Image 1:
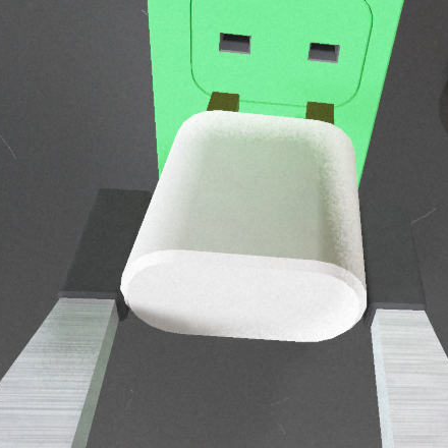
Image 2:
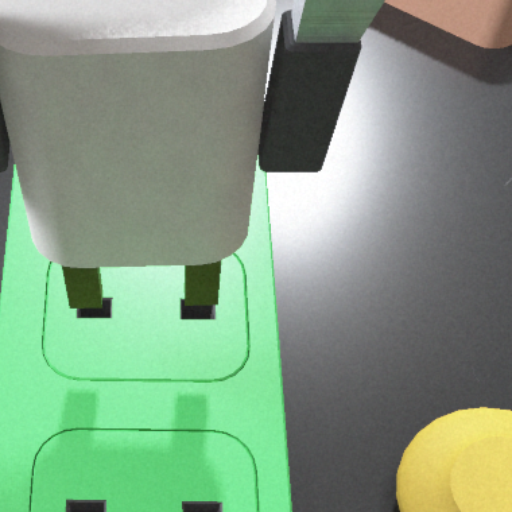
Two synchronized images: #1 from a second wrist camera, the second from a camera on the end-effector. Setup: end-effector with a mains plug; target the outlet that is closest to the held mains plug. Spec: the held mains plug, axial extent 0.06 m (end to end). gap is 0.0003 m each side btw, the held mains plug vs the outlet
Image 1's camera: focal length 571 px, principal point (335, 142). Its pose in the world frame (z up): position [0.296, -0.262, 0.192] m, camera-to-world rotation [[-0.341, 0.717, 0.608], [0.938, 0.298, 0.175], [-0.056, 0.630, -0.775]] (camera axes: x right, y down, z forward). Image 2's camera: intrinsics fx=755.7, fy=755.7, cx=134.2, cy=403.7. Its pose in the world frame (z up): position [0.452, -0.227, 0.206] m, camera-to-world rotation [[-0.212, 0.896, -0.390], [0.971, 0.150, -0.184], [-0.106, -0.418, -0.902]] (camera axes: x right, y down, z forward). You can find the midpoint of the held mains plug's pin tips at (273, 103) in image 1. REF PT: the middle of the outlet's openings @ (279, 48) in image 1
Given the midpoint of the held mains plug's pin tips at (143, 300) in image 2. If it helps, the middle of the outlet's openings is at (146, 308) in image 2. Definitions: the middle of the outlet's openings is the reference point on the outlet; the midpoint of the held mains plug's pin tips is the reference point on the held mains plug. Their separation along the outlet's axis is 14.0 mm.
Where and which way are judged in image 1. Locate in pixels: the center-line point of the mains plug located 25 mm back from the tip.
(264, 166)
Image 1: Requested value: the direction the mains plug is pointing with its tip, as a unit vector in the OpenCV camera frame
[-0.02, -0.56, 0.83]
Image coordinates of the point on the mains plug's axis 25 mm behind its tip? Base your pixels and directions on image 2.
(138, 204)
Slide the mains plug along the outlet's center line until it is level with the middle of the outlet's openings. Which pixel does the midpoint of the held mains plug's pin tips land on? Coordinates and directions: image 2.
(142, 336)
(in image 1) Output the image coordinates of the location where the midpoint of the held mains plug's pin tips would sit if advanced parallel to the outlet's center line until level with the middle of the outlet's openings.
(275, 71)
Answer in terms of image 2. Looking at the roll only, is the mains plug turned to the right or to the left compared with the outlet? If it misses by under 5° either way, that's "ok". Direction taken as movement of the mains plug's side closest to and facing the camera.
ok
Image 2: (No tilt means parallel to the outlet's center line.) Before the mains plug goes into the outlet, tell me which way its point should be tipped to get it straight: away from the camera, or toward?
Away
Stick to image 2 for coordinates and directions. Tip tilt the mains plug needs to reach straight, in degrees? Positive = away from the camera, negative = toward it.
+6°
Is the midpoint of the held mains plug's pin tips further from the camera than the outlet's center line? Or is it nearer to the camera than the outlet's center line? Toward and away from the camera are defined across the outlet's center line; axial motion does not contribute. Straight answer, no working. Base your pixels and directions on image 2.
nearer
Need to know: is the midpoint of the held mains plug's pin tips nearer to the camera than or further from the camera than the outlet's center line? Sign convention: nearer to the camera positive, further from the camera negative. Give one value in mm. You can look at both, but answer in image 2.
6.9
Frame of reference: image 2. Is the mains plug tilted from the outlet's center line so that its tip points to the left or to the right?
right
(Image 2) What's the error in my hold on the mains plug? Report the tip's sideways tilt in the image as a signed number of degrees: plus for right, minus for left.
3°
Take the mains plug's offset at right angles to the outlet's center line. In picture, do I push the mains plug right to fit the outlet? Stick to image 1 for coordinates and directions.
Yes
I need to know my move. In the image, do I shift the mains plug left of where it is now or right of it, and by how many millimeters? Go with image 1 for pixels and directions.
Right of it, 0.9 mm
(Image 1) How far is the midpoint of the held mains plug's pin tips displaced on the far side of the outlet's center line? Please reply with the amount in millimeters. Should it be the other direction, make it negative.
6.9
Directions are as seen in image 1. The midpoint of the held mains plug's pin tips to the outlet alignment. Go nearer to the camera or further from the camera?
nearer
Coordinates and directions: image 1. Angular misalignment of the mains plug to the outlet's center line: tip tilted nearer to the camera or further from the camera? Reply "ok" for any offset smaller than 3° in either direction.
further
